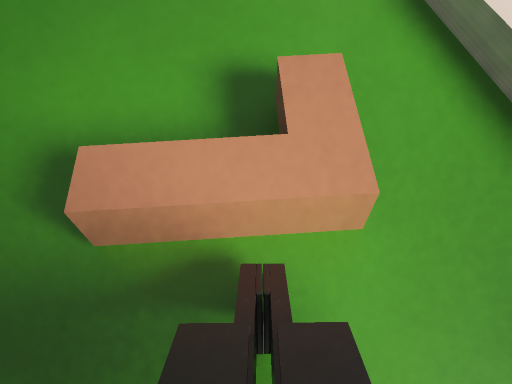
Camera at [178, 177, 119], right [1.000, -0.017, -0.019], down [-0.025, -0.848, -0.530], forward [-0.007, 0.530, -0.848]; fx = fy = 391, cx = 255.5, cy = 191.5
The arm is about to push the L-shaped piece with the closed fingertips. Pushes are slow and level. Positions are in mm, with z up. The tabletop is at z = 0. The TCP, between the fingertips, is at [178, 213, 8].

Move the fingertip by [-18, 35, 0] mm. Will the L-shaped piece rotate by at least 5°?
Yes
